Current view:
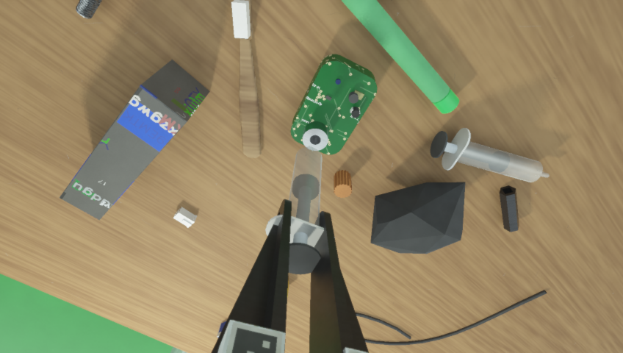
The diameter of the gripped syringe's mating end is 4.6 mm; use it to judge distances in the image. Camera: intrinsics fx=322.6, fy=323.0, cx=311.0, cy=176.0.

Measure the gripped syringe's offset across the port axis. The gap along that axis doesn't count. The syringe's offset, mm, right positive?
-3.4 mm

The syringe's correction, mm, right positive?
3.4 mm
